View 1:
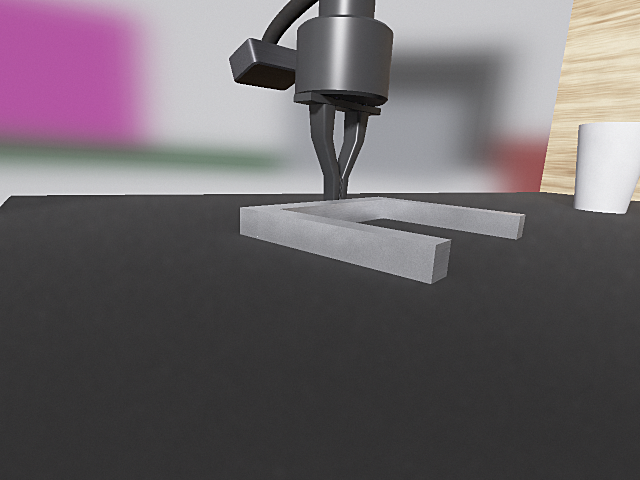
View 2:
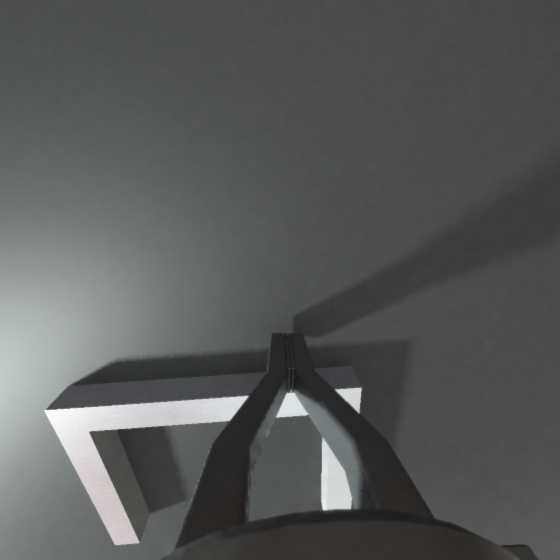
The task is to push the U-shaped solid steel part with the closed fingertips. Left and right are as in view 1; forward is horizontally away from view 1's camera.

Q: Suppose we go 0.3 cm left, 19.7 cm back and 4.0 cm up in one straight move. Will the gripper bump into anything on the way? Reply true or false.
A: true
